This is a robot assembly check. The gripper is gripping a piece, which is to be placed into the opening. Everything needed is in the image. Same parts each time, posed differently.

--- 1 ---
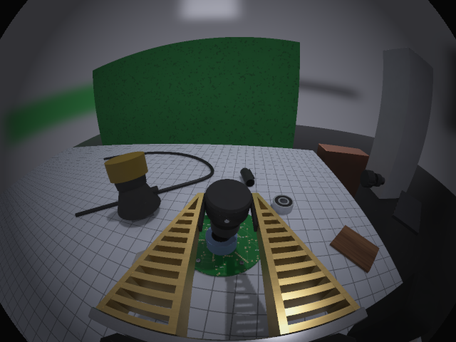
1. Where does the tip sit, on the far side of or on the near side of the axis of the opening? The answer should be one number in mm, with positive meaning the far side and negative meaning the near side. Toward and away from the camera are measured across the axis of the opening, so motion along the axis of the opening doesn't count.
0.1
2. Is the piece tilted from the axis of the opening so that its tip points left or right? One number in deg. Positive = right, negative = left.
-4
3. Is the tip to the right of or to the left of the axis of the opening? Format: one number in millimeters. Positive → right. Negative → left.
2.4
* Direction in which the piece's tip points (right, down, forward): [-0.08, 0.80, 0.59]
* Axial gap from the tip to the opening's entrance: 1.4 mm

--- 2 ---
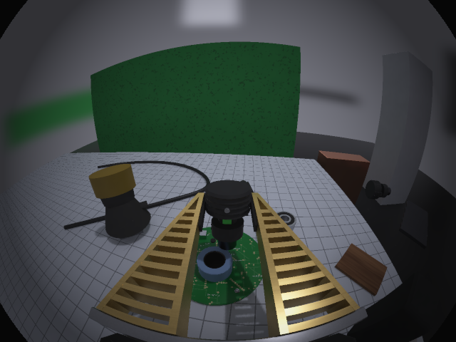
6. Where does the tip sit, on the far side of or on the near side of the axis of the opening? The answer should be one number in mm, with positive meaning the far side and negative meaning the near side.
10.0
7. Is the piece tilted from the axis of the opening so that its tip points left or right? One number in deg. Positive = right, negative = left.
-1
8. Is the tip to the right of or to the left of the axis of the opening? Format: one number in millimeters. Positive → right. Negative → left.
10.6
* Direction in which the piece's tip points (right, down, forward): [-0.01, 0.97, 0.26]
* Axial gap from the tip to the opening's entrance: 6.5 mm

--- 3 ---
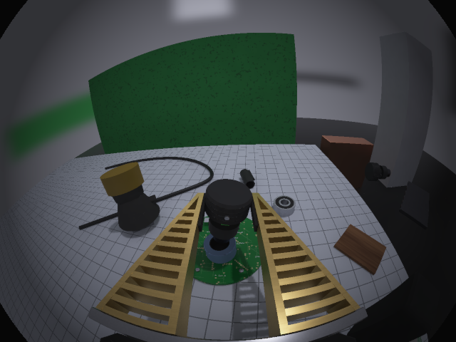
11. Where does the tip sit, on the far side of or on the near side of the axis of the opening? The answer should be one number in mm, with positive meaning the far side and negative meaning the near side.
1.8
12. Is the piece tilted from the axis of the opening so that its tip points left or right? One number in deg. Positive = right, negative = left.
-12
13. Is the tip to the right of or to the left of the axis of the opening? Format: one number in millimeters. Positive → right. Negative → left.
2.8
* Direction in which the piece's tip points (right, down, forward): [-0.13, 0.86, 0.49]
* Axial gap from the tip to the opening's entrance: 4.9 mm

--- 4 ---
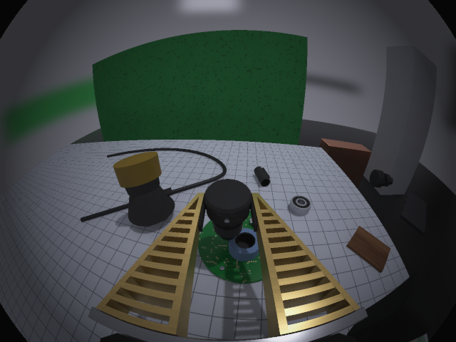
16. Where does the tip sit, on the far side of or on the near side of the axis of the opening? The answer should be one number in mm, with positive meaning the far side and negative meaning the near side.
5.5
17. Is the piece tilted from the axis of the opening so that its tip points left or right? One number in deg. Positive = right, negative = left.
-1
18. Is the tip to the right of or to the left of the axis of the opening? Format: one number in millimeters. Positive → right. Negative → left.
-15.4
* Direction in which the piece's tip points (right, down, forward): [0.00, 0.81, 0.58]
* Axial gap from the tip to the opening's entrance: 0.8 mm

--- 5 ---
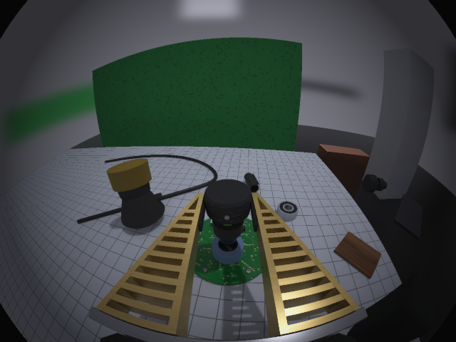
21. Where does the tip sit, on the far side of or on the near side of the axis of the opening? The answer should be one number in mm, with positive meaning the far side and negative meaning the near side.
0.0
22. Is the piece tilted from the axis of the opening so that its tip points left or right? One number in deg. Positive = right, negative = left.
0
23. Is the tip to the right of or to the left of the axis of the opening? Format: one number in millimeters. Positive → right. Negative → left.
0.0
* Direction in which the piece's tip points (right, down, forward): [0.00, 0.88, 0.47]
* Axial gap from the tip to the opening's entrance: 8.1 mm

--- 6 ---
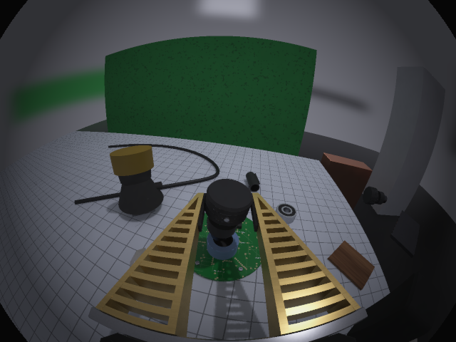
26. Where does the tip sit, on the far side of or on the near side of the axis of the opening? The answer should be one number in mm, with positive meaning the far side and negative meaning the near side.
1.5
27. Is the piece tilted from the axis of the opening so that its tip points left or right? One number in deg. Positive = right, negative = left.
-6
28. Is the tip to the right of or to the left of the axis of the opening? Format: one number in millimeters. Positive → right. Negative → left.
-3.8
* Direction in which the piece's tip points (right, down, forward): [-0.19, 0.82, 0.54]
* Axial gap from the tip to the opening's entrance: 3.9 mm

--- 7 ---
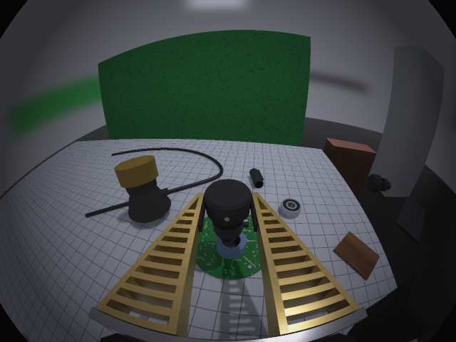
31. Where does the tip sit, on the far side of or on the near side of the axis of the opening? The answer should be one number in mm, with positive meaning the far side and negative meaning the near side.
-3.8
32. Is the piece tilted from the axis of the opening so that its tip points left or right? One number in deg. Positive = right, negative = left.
0
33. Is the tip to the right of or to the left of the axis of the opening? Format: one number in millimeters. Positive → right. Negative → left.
-2.8
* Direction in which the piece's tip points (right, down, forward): [0.00, 0.85, 0.52]
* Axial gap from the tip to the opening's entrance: 10.6 mm

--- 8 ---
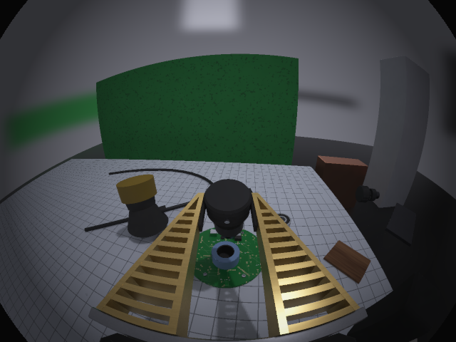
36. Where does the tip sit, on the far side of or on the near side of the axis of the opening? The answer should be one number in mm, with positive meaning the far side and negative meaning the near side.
-0.1
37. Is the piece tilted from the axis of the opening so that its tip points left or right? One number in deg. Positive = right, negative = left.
2
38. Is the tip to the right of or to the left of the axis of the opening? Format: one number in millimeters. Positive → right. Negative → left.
3.5
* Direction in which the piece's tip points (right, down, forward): [0.03, 0.78, 0.62]
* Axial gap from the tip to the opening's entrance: 27.7 mm
